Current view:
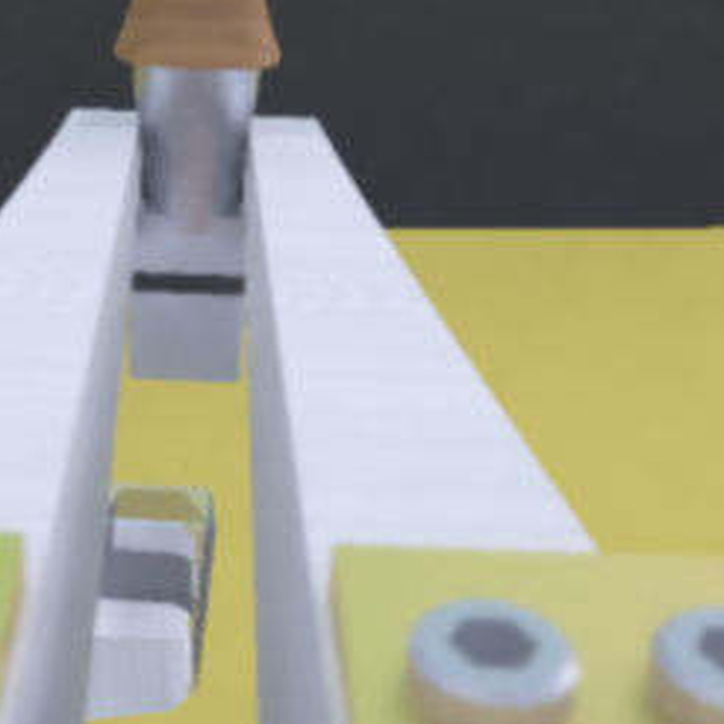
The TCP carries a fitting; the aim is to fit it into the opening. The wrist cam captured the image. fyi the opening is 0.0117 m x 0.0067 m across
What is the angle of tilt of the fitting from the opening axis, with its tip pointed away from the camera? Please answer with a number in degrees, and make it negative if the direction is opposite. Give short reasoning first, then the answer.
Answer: If it were straight, the fitting would be seen about 64° from end-on
It's seen about 63° from end-on
Its back end leans 64 - 63 = 1° nearer to the camera, so its tip points further from the camera
Answer: 1
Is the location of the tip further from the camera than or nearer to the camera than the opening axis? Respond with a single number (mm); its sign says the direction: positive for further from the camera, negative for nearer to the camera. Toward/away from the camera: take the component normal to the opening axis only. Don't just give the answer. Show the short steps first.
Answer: Tip at (185, 367), opening at (153, 504)
Gap along the axis ≈ 25.6 mm
Pushed straight in, it lands at (163, 577)
Its miss has a component of 71.0 px nearer to the camera
Scale that way ≈ 4.88 px/mm
Offset = 71.0 / 4.88 = 14.5 mm
Answer: -14.5
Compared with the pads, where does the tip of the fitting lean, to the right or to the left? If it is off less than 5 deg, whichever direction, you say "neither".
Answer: neither
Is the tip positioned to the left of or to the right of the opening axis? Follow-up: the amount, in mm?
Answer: Right, 1.9 mm
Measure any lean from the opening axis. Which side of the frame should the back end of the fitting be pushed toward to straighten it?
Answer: Right
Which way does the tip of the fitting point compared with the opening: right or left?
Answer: Right
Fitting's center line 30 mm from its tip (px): (196, 81)
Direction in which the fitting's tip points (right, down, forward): [-0.04, 0.91, 0.40]
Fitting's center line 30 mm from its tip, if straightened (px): (214, 82)
